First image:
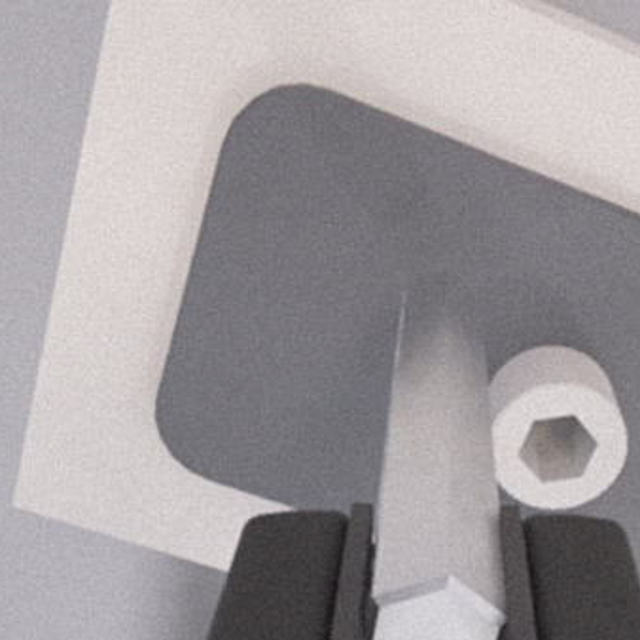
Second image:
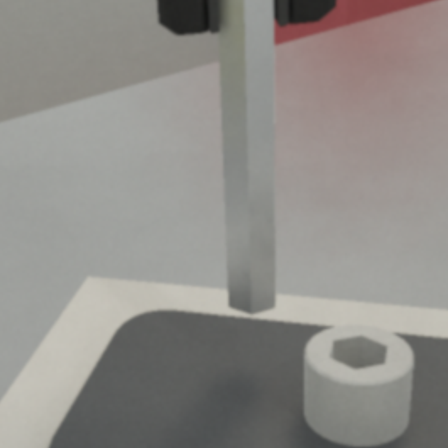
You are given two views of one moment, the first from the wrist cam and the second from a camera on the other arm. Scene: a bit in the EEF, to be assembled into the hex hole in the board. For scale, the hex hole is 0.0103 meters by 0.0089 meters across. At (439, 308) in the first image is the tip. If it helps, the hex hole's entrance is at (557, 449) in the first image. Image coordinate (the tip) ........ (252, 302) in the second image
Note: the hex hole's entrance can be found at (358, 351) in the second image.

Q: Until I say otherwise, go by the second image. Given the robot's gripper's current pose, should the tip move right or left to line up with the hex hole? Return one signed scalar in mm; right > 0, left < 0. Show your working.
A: Tip at (252, 302), hex hole at (358, 351)
Gap along the axis ≈ 0.2 mm
Pushed straight in, it lands at (252, 303)
Its miss has a component of 106.2 px left
Scale that way ≈ 5.82 px/mm
Offset = 106.2 / 5.82 = 18.2 mm
=> 18.2
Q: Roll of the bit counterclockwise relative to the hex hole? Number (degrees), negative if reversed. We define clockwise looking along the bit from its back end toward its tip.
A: 9
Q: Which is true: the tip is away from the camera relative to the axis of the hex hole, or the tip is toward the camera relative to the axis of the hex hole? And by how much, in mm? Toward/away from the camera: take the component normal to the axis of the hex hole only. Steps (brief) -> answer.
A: The second image: tip at (252, 302), hex hole at (358, 351)
The first image: tip at (439, 308), hex hole at (557, 449)
Let g be the gap along the axis, d the offset away from the second image's camera, and s the offset to the right in the second image
s ≈ -18.3 mm
In the second image it looks 7.8 mm out along the axis: 0.83 g + 0.56 d + 0.04 s = 7.8
In the first image it looks -18.9 mm out along the axis: 0.45 g - 0.8 d + 0.38 s = -18.9
Solving: g = 0.1 mm, d = 15.0 mm
=> away, 15.0 mm
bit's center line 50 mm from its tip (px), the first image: (435, 523)
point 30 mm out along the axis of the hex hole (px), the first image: (585, 582)
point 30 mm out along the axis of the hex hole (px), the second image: (366, 187)
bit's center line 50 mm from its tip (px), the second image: (246, 32)
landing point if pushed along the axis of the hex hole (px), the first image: (439, 307)
